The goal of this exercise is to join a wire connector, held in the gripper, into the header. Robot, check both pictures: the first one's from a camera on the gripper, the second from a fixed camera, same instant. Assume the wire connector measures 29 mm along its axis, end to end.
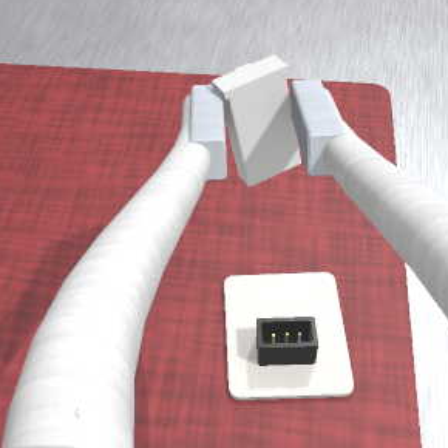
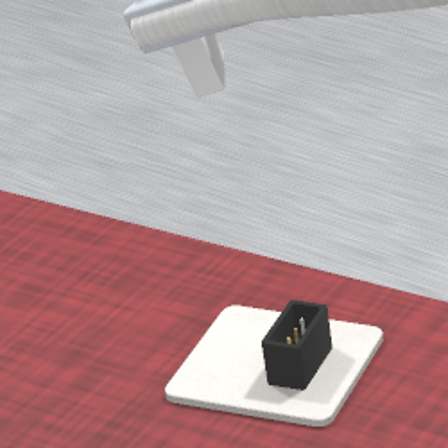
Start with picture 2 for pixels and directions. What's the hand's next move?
Swing the wire connector's upper end 14.9° to the right and 3.2° further from the camera, pivoting on its tip. Roll it 24.0° clockwise, as seen from its upper end. Shift the wire connector 11 mm to the right and 1 mm further from the camera. Then push it straight in.

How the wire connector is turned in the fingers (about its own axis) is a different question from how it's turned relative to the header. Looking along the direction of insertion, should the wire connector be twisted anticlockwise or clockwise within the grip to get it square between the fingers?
clockwise

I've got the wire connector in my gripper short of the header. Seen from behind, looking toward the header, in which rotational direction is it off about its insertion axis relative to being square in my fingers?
Counter-clockwise

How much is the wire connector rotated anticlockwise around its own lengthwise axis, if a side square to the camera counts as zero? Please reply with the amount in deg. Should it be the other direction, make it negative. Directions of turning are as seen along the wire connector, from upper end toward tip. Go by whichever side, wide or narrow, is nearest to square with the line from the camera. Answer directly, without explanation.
-12.9
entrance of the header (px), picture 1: (286, 331)
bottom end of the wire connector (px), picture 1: (270, 169)
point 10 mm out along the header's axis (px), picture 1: (288, 316)
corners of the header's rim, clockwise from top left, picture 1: (260, 322), (310, 320), (313, 342), (262, 343)
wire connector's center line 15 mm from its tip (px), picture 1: (260, 122)
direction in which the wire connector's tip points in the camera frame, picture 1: [0.22, 0.82, 0.52]
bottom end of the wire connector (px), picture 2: (211, 75)
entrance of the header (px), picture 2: (294, 323)
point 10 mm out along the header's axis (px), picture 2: (290, 290)
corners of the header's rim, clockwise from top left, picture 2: (293, 303), (321, 307), (295, 344), (267, 340)
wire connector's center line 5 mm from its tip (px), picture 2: (202, 57)
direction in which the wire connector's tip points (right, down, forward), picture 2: [0.29, 0.68, 0.67]
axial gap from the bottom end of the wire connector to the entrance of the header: 70 mm
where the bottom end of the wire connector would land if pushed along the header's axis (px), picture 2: (250, 332)
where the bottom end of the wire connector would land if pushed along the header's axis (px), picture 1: (265, 306)

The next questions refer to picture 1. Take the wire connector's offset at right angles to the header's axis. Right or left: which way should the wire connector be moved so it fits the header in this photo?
right

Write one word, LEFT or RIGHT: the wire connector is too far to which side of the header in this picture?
LEFT
